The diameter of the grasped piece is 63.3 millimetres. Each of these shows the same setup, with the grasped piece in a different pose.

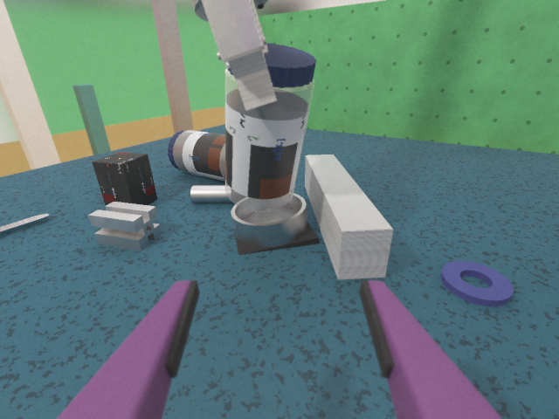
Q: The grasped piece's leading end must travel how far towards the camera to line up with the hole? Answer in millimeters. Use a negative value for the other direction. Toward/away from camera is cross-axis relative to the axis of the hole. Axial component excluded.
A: 3

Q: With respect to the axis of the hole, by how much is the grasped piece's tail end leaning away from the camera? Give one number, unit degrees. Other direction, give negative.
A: -15

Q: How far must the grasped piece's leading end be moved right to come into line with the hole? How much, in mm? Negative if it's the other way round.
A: 6
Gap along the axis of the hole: 16 mm

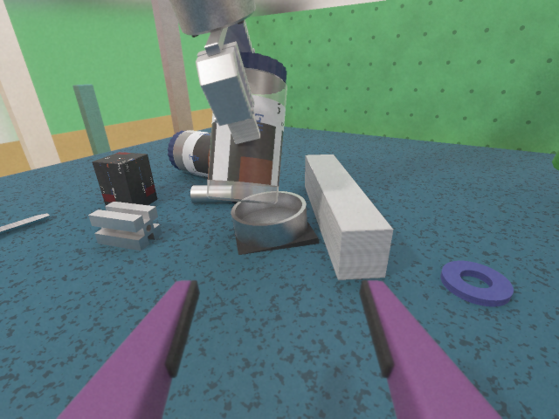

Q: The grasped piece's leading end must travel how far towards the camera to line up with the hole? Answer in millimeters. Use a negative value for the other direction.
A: -8

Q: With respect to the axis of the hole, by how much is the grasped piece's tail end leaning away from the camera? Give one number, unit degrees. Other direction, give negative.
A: 24

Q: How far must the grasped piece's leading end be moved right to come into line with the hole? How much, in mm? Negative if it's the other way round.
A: 23
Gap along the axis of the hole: 14 mm

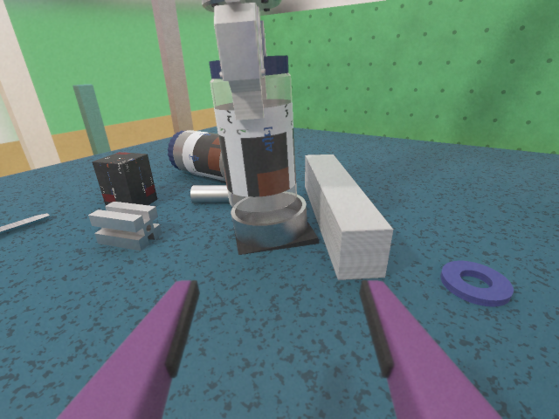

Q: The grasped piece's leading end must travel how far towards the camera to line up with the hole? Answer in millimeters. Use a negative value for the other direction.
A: 0

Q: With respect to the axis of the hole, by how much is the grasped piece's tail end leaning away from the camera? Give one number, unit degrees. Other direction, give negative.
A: 1

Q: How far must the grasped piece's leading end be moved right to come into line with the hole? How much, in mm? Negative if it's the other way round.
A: 4
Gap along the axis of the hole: 9 mm

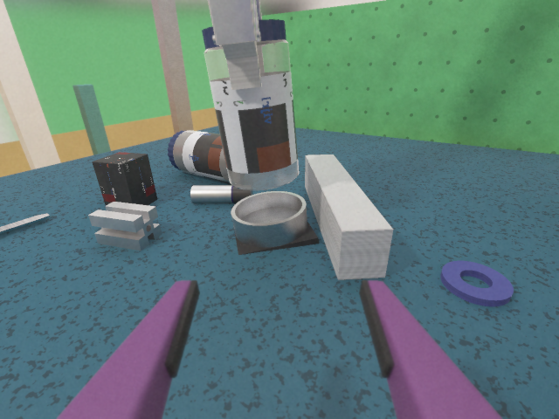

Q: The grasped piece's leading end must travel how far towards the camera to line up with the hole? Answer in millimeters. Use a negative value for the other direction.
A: 0

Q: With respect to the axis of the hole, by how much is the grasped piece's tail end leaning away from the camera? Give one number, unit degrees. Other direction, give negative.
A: 0

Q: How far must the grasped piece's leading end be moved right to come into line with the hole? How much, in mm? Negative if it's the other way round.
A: 0
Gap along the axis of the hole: 30 mm

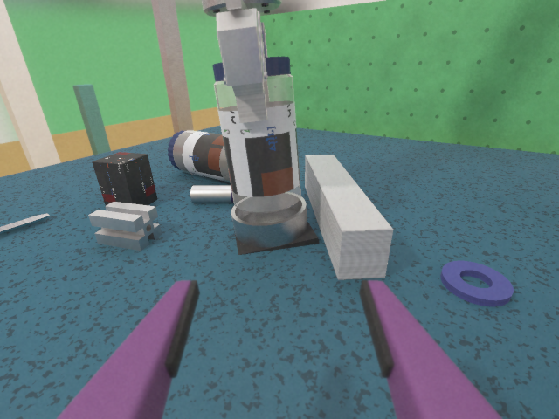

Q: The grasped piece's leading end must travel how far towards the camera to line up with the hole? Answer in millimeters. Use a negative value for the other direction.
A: 0

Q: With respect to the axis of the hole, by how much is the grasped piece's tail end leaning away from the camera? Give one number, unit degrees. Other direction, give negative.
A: 3

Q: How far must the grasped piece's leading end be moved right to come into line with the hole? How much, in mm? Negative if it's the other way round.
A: 0
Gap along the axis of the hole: 7 mm

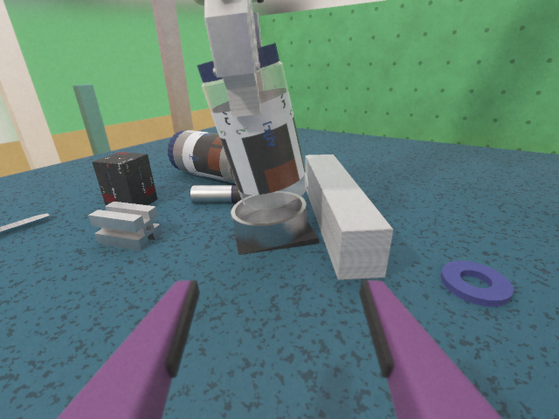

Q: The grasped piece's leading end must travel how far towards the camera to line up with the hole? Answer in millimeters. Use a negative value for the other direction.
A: -1

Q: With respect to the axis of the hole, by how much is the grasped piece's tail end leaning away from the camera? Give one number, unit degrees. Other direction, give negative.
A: -2

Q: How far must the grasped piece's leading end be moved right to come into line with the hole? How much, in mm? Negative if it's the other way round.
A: -8
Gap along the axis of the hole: 14 mm

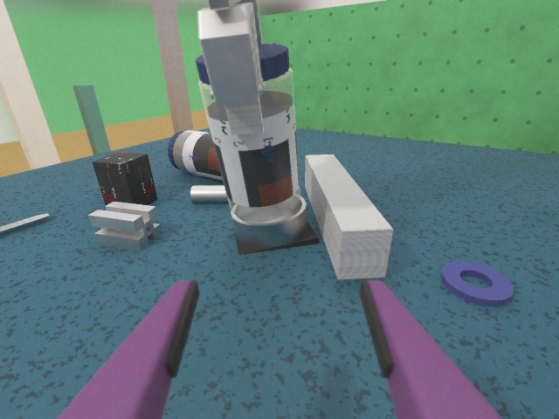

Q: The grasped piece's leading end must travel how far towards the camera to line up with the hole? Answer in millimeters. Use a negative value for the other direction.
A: -14

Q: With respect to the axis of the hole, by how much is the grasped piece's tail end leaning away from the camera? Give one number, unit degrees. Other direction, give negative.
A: -11

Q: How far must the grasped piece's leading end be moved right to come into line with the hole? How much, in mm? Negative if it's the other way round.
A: 2
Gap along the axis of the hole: 14 mm

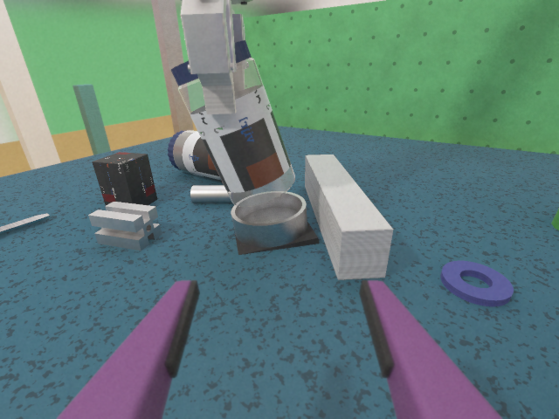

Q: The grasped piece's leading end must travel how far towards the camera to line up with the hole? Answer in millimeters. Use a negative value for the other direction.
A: 2

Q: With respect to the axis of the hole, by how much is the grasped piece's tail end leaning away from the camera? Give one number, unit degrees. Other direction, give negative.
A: 0

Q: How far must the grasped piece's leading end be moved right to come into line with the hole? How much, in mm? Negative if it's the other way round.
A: 2
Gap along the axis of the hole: 17 mm
